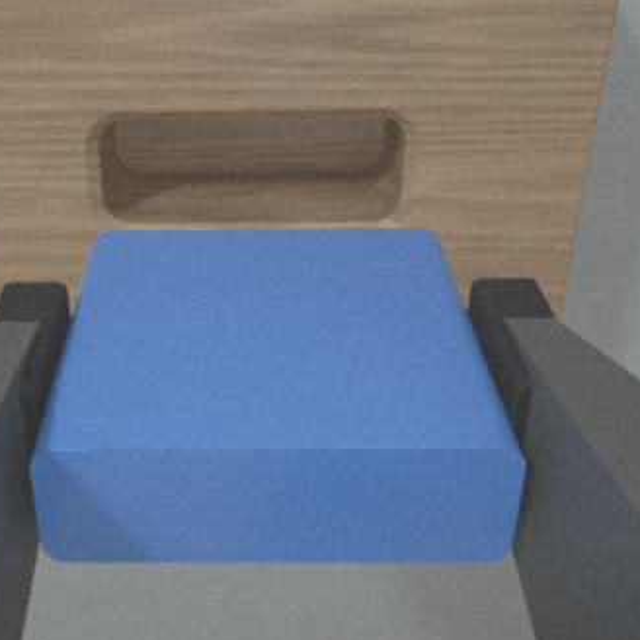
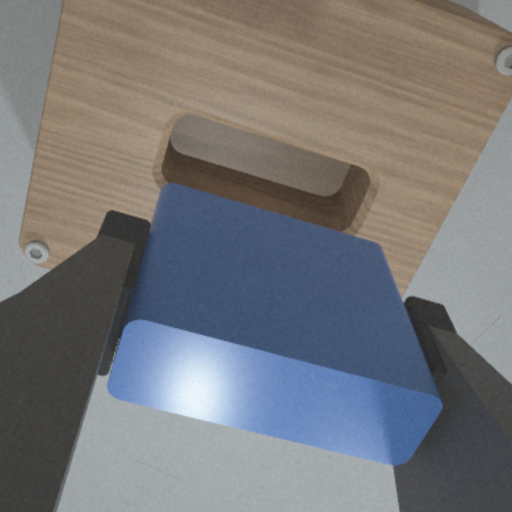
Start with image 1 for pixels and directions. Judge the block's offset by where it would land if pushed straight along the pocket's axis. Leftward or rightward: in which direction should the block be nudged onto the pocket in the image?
Leftward
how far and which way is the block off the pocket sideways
1.3 mm right
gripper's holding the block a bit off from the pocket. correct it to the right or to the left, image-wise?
to the left
